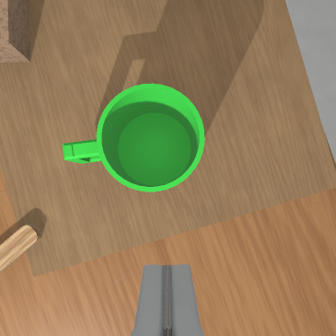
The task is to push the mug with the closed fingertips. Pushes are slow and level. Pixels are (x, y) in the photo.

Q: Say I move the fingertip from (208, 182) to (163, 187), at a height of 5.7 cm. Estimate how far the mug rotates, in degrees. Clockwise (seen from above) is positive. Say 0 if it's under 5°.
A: 25
